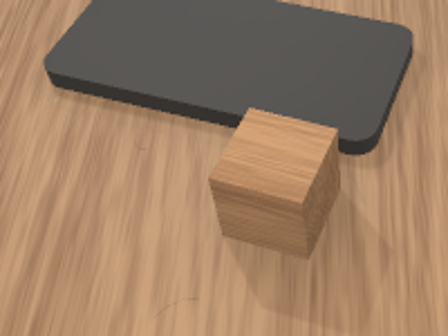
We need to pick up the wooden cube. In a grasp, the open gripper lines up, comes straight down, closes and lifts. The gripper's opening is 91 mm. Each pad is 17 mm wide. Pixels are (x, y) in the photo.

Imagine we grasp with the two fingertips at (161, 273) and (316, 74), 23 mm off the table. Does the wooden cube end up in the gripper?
Yes
